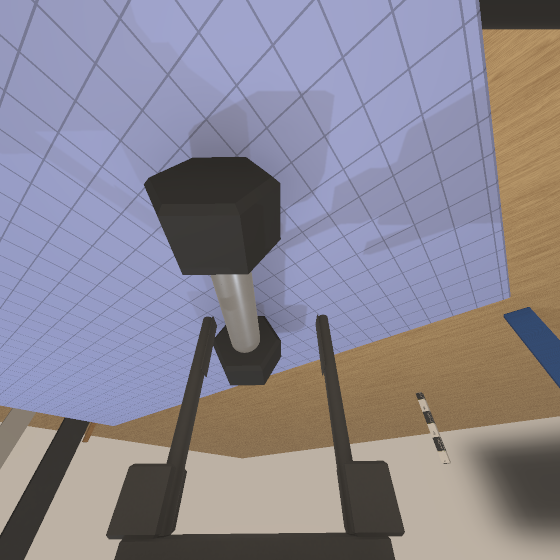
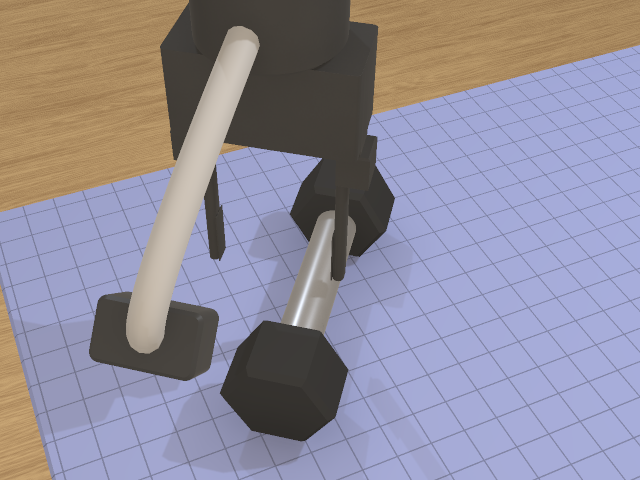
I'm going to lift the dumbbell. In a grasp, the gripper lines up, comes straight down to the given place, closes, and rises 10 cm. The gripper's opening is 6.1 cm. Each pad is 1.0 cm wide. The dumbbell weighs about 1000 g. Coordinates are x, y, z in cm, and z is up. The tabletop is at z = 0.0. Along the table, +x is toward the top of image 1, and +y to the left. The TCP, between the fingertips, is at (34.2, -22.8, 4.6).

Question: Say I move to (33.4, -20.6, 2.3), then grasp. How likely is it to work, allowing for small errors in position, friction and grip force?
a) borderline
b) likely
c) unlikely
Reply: b

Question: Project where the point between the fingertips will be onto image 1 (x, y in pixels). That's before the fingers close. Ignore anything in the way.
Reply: (234, 299)
